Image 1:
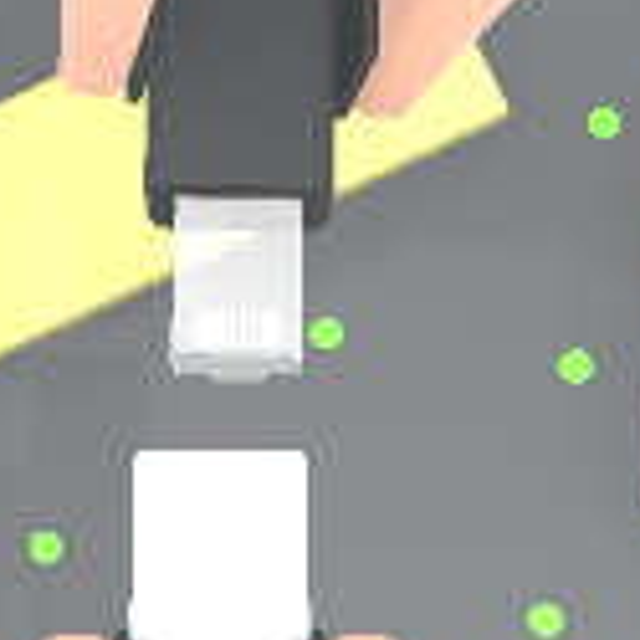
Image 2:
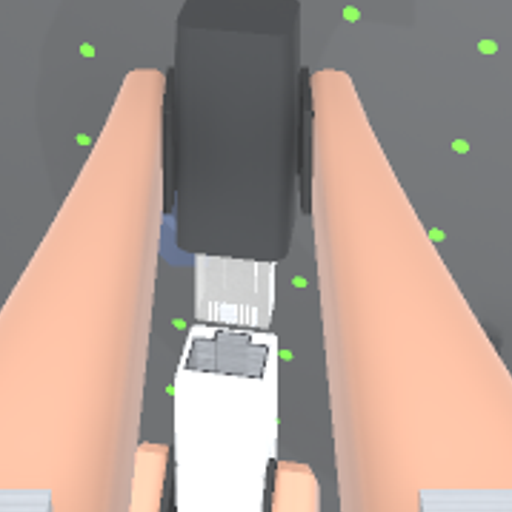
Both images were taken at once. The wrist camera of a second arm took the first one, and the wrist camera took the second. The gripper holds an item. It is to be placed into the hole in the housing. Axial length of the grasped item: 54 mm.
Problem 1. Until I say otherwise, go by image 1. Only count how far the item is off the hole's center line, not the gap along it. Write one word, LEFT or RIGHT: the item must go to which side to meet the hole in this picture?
LEFT
